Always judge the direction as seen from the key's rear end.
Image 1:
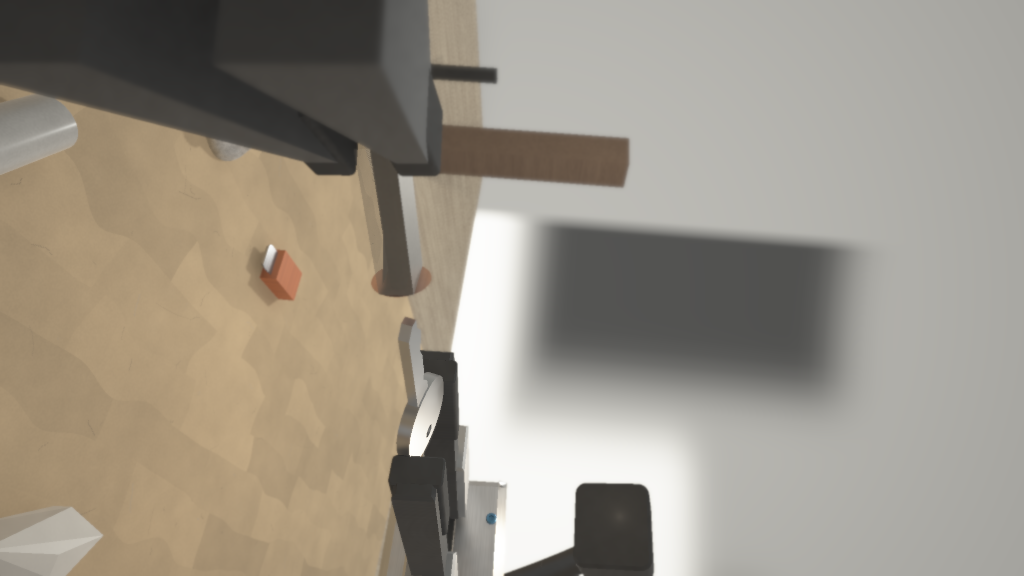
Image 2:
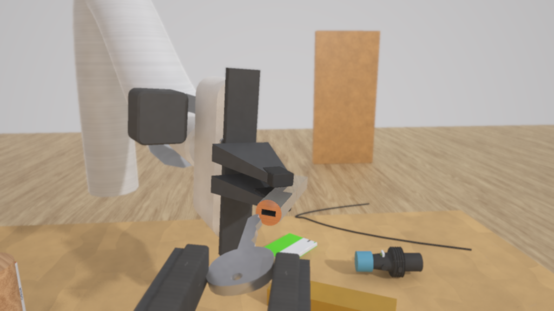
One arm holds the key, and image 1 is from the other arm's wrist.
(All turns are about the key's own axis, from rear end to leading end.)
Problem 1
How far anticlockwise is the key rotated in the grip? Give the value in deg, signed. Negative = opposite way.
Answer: 15.0
